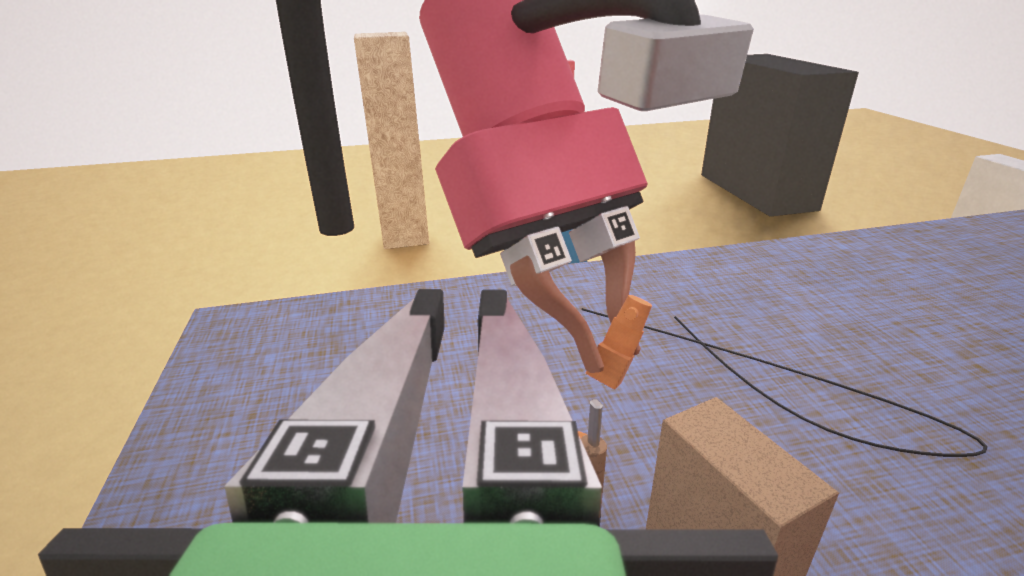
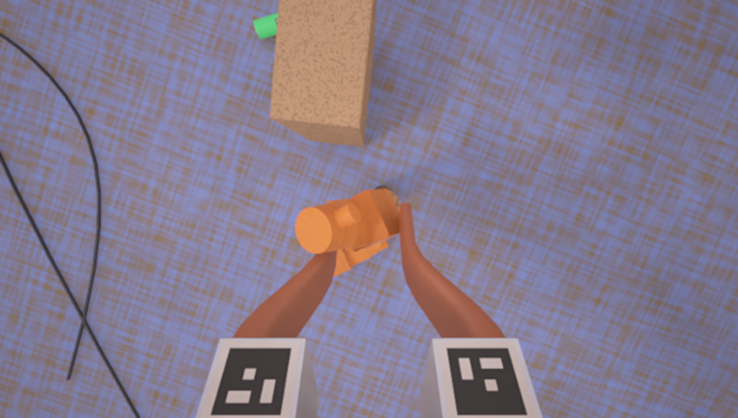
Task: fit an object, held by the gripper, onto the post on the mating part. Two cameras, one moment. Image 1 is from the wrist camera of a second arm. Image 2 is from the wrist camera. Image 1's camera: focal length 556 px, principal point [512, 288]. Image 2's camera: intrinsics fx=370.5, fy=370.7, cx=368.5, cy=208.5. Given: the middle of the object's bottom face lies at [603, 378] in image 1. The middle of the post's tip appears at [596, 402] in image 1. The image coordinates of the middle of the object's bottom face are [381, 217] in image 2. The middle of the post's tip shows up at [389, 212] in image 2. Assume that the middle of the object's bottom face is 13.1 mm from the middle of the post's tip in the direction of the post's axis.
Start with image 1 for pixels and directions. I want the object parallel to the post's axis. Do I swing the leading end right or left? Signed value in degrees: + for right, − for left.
19

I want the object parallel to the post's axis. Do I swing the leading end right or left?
right

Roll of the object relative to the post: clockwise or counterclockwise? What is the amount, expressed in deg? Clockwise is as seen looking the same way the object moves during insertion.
31° counterclockwise

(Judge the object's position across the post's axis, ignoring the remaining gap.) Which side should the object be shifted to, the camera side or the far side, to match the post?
The camera side, 2.7 mm.

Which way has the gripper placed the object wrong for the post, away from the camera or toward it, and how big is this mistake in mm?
Away from the camera, 2.7 mm.

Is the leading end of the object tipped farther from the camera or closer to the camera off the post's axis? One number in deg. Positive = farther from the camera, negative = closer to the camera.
-18

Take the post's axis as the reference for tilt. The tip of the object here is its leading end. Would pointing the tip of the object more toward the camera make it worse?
Yes

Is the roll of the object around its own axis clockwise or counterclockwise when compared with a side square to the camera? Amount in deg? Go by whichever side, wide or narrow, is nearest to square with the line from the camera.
8° clockwise

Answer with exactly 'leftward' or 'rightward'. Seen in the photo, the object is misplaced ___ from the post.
rightward

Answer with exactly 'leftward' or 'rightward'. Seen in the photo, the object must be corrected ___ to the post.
leftward

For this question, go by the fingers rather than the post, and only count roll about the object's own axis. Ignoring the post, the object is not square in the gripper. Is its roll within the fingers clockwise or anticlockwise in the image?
Anticlockwise

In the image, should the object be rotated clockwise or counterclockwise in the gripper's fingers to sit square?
clockwise
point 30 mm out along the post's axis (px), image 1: [600, 352]
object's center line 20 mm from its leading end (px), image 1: [620, 342]
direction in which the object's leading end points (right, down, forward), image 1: [-0.36, 0.90, 0.25]
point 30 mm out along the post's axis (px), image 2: [395, 222]
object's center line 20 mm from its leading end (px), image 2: [354, 222]
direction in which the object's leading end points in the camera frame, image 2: [0.44, -0.06, 0.90]
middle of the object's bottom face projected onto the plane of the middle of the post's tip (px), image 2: [380, 213]
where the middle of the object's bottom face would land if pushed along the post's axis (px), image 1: [601, 399]
